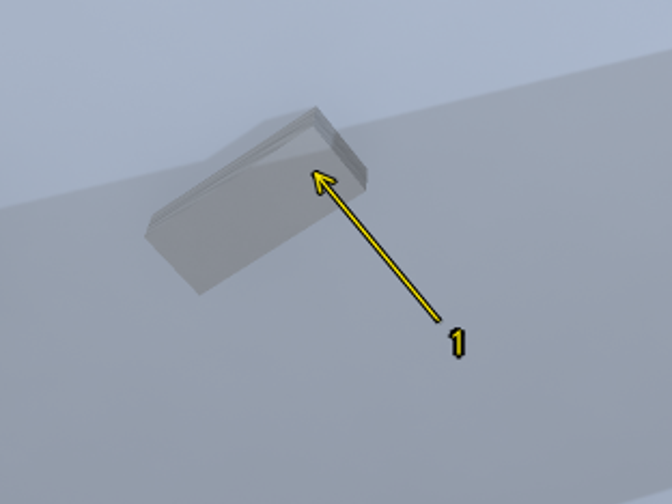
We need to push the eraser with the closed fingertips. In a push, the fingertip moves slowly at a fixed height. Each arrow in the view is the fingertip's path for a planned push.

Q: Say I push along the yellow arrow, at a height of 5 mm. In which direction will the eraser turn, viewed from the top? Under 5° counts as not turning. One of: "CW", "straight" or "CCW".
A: CCW
